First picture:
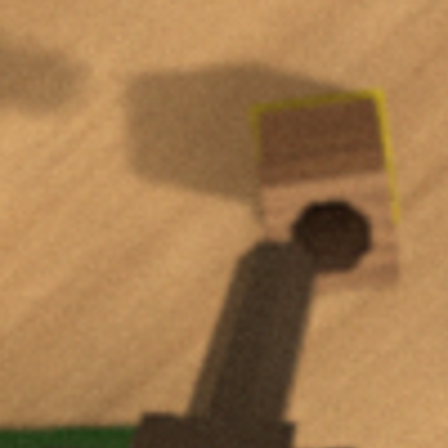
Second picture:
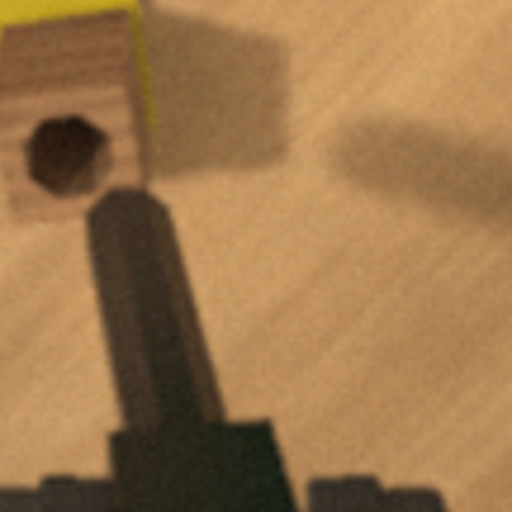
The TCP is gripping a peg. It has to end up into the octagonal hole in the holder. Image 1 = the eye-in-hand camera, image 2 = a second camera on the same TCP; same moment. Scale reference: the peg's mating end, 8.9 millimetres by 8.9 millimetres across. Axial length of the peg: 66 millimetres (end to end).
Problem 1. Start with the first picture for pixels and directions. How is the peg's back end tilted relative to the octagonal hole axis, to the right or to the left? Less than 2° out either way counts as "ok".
Left

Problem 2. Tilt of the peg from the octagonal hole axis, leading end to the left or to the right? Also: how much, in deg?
Right, 6°

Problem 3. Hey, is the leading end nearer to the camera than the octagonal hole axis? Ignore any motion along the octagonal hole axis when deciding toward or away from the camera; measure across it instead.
Yes

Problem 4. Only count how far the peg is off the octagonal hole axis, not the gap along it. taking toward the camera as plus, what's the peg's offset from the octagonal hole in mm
+2.1 mm

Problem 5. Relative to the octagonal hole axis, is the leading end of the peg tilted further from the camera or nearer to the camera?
Further

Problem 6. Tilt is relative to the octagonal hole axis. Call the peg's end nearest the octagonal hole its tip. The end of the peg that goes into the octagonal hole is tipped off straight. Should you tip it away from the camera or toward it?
toward
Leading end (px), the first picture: (276, 276)
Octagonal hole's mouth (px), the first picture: (330, 237)
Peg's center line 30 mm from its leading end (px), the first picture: (242, 399)
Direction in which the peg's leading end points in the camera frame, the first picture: [0.15, -0.20, 0.97]
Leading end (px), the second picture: (127, 225)
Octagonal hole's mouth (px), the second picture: (68, 156)
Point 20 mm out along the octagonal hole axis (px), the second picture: (60, 237)
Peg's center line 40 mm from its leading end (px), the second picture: (178, 447)
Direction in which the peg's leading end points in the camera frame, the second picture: [-0.15, -0.32, 0.93]
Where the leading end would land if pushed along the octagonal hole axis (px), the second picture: (128, 169)
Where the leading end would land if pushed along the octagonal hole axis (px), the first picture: (275, 224)

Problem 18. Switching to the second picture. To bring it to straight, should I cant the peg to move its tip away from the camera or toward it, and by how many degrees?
Tip away from the camera, 2°

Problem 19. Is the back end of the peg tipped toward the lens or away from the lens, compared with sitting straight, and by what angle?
Away from the lens, 2°

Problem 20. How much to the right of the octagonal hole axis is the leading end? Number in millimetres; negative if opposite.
6.7

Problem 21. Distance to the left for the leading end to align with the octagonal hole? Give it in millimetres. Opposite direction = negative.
6.7
